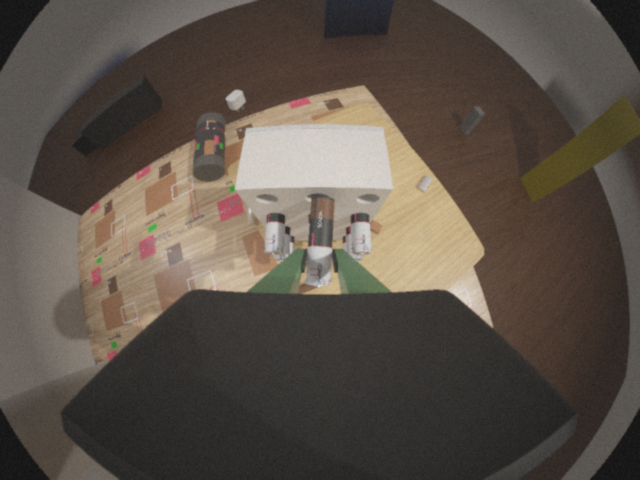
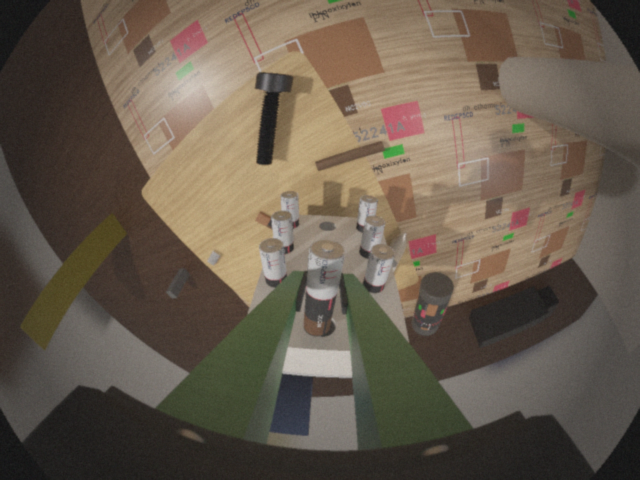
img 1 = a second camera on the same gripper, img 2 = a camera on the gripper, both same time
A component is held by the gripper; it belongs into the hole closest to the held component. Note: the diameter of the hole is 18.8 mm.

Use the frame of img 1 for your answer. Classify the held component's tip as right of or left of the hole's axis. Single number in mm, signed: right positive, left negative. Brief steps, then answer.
Tip at (323, 199), hole at (317, 198)
Gap along the axis ≈ 2.2 mm
Pushed straight in, it lands at (323, 197)
Its miss has a component of 5.5 px right
Scale that way ≈ 1.28 px/mm
Offset = 5.5 / 1.28 = 4.3 mm
Answer: 4.3
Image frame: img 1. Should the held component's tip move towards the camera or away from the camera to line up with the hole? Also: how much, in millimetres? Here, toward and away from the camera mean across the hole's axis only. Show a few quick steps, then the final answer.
Img 1: tip at (323, 199), hole at (317, 198)
Img 2: tip at (316, 326), hole at (322, 325)
Let g be the gap along the axis, d the offset away from img 1's camera, and s the offset to the right in img 1
s ≈ 4.3 mm
In img 1 it looks 1.0 mm out along the axis: 0.91 g + 0.41 d - 0.01 s = 1.0
In img 2 it looks -1.0 mm out along the axis: 0.5 g + 0.86 d - 0.02 s = -1.0
Solving: g = 2.2 mm, d = -2.3 mm
Answer: 2.3 mm away
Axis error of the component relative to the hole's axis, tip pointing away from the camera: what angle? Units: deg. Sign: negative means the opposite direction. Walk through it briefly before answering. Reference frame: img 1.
If it were straight, the component would be seen about 66° from end-on
It's seen about 72° from end-on
Its back end leans 72 - 66 = 6° away from the camera, so its tip points towards the camera
Answer: -6
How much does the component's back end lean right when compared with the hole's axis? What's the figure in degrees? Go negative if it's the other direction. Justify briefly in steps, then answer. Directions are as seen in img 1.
Tip at (323, 199)
50 mm back along its center line: (318, 264)
If it were straight, that would be at (323, 264)
The difference has a component of 4.2 px left
At about 1.37 px/mm, that's 4.2 / 1.37 = 3.1 mm
Its back end leans asin(3.1 / 50) = 4° that way, so its tip points right
Answer: -4
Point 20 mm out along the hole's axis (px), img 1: (317, 222)
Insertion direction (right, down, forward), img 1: [0.00, -0.97, 0.24]
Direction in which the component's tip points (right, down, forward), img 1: [0.06, -0.99, 0.13]
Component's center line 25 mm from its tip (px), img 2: (319, 302)
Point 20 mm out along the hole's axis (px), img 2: (323, 309)
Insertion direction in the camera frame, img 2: [-0.03, 0.79, 0.62]
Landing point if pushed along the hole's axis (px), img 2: (316, 327)
